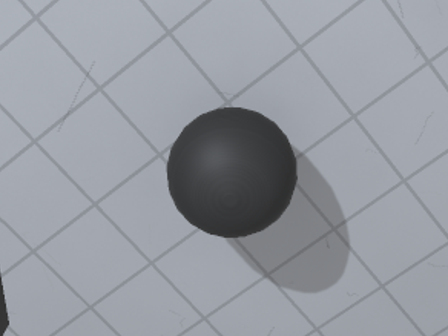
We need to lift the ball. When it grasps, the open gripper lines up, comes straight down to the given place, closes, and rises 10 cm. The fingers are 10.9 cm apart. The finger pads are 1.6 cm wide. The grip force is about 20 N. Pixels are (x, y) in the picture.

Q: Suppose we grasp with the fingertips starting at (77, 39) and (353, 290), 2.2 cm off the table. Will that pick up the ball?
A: Yes.
